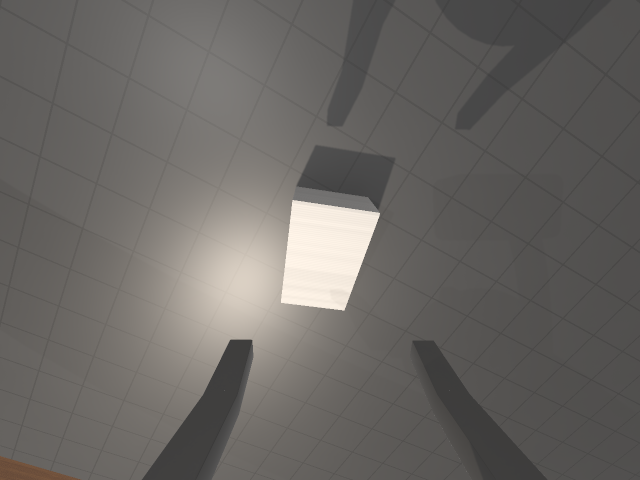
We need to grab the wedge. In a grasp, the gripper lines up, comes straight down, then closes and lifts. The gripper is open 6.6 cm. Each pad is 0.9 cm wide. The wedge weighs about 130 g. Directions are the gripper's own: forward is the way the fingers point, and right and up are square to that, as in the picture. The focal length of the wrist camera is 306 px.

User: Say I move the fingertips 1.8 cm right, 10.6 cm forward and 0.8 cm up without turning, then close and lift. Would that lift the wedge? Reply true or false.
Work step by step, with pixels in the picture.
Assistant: Open fingertips: (303, 240) and (393, 241)
Their height above the table: 2.4 cm
Way in: a finger hits the wedge at (302, 239).
Answer: false

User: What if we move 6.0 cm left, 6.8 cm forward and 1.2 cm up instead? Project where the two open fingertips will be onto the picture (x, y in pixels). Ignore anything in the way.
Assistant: (172, 254) and (282, 256)

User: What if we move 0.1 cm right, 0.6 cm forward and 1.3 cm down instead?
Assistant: (259, 362) and (405, 362)

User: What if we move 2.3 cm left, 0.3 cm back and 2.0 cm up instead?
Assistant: (188, 312) and (361, 313)

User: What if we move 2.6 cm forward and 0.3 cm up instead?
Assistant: (262, 306) and (395, 307)

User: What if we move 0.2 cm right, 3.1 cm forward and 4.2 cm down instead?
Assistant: (271, 371) and (389, 371)

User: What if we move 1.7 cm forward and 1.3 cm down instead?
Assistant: (260, 345) and (396, 346)

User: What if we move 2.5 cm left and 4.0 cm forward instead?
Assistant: (219, 296) and (342, 297)
